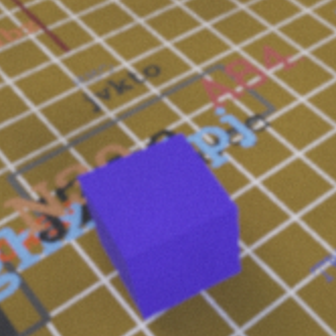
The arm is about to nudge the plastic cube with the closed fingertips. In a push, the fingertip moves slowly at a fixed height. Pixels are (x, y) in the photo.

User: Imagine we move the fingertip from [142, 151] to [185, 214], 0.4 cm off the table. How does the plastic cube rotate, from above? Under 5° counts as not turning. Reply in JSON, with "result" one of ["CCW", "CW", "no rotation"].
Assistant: {"result": "CW"}
